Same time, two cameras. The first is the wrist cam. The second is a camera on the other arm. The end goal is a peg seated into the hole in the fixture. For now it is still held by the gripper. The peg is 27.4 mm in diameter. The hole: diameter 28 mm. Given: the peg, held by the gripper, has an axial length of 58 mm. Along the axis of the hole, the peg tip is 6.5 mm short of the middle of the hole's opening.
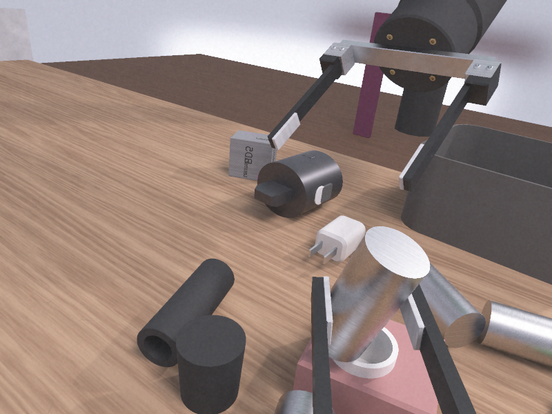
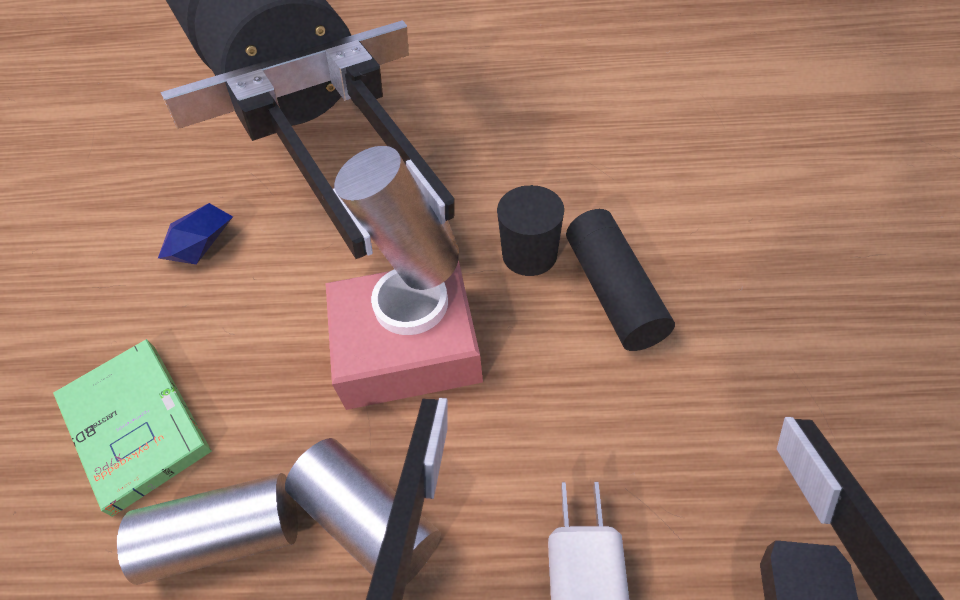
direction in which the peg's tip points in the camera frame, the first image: [-0.32, 0.75, 0.58]
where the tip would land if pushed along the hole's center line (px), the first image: (335, 345)
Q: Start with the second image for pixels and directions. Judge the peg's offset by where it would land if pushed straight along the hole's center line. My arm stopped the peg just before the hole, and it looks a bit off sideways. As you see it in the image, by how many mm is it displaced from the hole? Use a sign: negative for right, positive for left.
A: -12 mm
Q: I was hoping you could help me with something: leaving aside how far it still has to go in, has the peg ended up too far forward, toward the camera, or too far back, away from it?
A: back
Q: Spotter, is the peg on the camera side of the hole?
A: No
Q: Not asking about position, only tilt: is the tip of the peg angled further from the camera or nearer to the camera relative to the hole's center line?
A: nearer
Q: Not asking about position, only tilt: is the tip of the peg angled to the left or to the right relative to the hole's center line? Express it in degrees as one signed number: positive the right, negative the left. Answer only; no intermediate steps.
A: 16.2
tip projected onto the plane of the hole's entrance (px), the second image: (431, 273)
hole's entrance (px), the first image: (363, 341)
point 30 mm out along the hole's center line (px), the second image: (397, 252)
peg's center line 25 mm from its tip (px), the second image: (405, 228)
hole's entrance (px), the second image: (409, 295)
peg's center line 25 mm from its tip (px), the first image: (360, 302)
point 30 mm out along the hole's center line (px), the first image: (376, 292)
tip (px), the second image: (429, 264)
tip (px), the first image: (337, 335)
